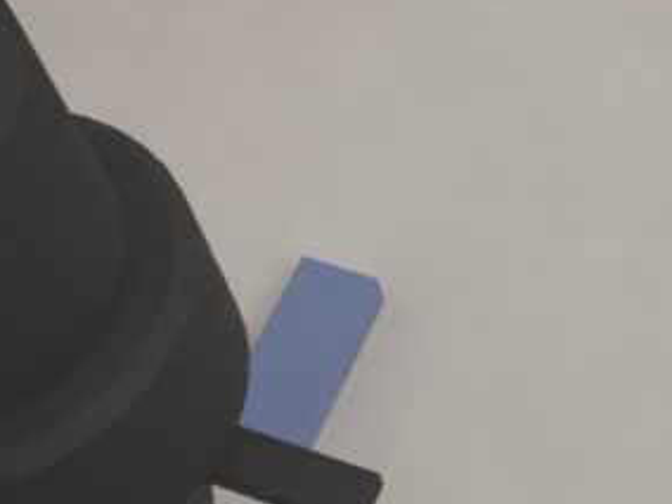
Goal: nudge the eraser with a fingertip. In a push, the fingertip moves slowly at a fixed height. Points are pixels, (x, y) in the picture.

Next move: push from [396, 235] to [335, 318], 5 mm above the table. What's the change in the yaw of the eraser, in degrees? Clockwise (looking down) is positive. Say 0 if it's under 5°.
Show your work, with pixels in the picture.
In the picture, it goes mostly down.
The center of mass is at [299, 364].
The push's line passes through the center of mass.
Pushing down, through the center of mass, slides it with almost no turn.
Answer: 0
